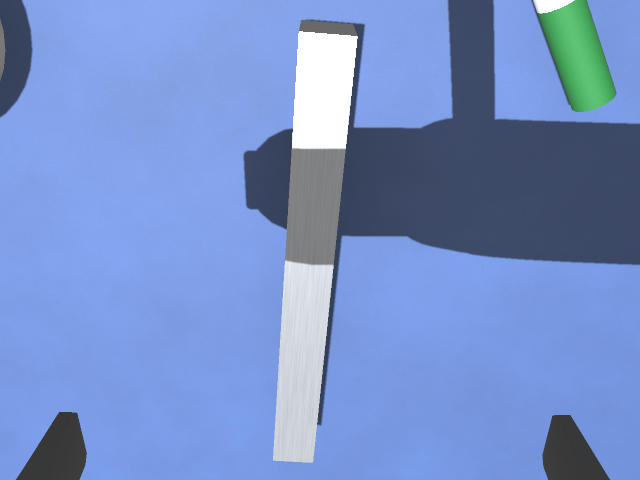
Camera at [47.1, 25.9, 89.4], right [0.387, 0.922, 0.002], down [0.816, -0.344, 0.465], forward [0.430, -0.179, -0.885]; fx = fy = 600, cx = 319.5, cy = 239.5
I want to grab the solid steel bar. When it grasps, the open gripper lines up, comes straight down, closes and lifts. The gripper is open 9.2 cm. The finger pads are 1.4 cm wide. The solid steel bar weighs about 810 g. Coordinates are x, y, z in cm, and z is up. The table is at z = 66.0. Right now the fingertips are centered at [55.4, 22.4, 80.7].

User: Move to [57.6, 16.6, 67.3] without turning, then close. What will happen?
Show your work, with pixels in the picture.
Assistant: Open fingertips: [106, 273] and [321, 275]
Their height above the table: 1.3 cm
Way in: a finger hits the solid steel bar at [326, 280].
Answer: A finger hits the solid steel bar on the way in.

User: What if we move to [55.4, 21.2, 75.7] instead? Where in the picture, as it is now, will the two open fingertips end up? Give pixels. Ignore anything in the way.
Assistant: [109, 309] and [443, 311]

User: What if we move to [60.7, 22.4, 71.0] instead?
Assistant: [249, 337] and [493, 338]

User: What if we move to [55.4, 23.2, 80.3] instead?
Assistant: [122, 407] and [579, 410]

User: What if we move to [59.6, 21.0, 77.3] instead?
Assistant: [166, 461] and [492, 463]
